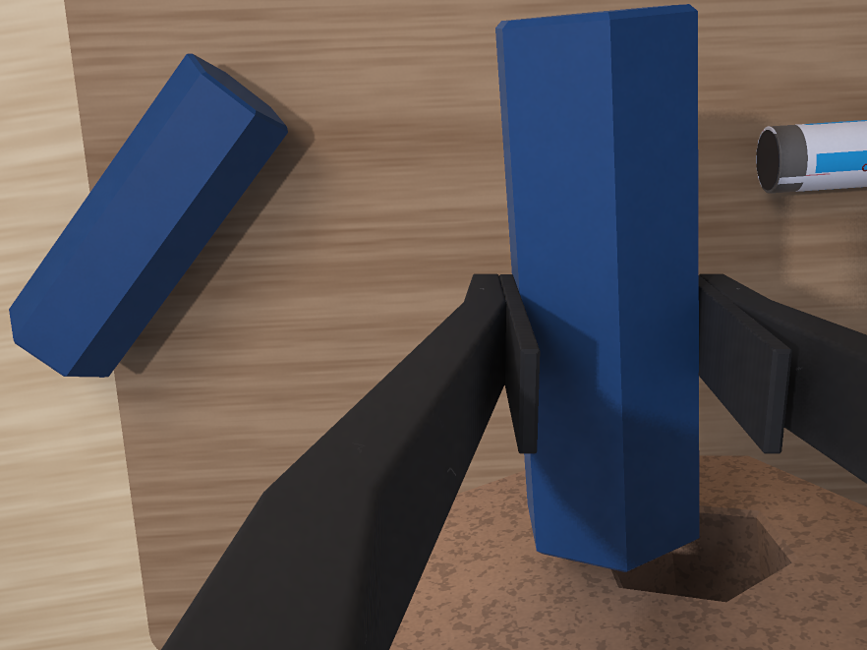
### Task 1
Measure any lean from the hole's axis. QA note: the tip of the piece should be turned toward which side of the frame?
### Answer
Right

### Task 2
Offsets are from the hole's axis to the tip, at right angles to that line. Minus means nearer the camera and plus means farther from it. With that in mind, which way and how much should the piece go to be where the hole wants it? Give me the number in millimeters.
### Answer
+3 mm

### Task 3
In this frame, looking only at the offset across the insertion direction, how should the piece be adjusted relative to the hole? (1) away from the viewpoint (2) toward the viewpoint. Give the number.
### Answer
1

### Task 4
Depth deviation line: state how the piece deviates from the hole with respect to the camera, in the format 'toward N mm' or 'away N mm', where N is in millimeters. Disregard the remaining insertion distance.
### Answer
toward 3 mm

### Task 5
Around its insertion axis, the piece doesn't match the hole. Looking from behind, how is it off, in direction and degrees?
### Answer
Clockwise by 2°

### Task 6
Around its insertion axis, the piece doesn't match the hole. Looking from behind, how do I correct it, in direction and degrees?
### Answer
Counter-clockwise by 2°

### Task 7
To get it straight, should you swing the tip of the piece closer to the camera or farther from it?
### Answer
closer

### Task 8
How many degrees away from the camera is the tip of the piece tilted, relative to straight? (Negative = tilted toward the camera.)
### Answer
2°

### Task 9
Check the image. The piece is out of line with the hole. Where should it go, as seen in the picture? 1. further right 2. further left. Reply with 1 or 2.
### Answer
1
